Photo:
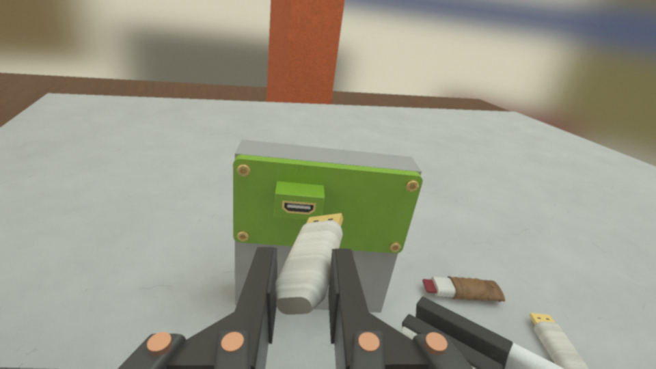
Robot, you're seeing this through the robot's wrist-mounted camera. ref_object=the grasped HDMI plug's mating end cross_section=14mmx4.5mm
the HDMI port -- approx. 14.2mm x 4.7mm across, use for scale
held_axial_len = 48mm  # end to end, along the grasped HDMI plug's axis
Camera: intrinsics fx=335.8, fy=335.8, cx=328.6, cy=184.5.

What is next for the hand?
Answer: Swing the grasped HDMI plug's rear end 14° right and 2° farther from the camera, pivoting on its tip. Turn it 22° clockwise, as seen from its rear end. Shift the grasped HDMI plug 12.4 mm left and 9.1 mm farther from the camera. Then push it straight in.

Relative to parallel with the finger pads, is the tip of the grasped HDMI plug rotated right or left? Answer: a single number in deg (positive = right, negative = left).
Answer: 14
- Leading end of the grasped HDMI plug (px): x=326, y=219
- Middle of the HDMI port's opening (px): x=298, y=207
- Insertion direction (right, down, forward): [-0.05, -0.48, 0.88]
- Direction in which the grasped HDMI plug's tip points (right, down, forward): [0.19, -0.43, 0.88]

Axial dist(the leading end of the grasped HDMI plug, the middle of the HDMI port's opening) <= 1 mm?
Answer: No
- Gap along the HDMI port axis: 23.9 mm
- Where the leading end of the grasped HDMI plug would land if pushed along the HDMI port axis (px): x=324, y=191
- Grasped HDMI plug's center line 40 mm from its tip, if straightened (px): x=332, y=292
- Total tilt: 14°
